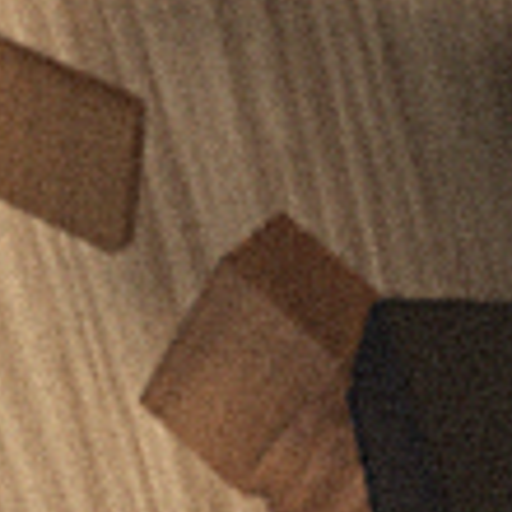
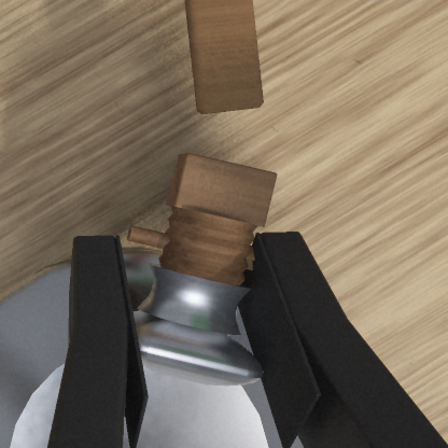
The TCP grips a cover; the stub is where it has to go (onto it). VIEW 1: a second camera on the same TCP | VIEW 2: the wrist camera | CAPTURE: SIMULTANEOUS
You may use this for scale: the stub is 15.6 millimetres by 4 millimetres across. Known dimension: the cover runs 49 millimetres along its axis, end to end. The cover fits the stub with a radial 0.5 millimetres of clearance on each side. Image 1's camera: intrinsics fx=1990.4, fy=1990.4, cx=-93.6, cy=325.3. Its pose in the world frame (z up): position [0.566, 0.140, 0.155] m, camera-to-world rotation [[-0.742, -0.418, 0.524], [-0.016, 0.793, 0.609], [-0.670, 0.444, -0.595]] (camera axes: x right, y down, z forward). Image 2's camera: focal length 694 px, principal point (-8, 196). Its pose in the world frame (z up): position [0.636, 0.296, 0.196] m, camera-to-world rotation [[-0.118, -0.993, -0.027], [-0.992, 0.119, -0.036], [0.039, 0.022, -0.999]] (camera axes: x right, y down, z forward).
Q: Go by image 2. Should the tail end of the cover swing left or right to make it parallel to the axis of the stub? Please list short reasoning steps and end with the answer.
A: Leading end at (226, 163)
30 mm back along its center line: (195, 292)
If it were straight, that would be at (241, 295)
The difference has a component of 44.7 px left
At about 4.63 px/mm, that's 44.7 / 4.63 = 9.7 mm
Its tail end leans asin(9.7 / 30) = 19° that way, so its leading end points right
Final answer: Right

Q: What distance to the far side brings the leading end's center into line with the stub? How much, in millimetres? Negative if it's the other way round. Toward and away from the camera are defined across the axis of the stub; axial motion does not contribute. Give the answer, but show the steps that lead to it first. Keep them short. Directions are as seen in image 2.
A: Image 2: leading end at (226, 163), stub at (230, 110)
Image 1: leading end at (206, 308), stub at (134, 182)
Let g be the gap along the axis, d the offset away from image 2's camera, and s the offset to the right in image 2
s ≈ -2.1 mm
In image 2 it looks 11.5 mm out along the axis: 1.0 g + 0.05 d = 11.5
In image 1 it looks 6.7 mm across the axis (down is positive): -0.86 d - 0.51 s = 6.7
Solving: g = 11.8 mm, d = -6.5 mm
Final answer: 6.5

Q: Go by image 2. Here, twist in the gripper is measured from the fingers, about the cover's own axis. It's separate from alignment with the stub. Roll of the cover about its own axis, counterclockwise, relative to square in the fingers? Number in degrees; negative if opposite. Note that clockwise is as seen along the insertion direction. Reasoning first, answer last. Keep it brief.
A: Across its leading end, its midline runs from (182, 152) to (271, 173)
Square in the fingers, that would run from (182, 152) to (270, 173)
So it's rolled about 1° counterclockwise
Final answer: 1
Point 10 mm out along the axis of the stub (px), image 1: (231, 228)
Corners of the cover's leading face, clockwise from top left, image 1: (218, 259), (284, 206), (196, 351), (134, 403)
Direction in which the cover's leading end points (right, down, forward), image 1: [-0.70, -0.66, 0.28]
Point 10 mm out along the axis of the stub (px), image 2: (235, 153)
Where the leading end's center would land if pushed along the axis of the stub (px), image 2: (220, 110)
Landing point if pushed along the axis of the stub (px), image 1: (91, 250)
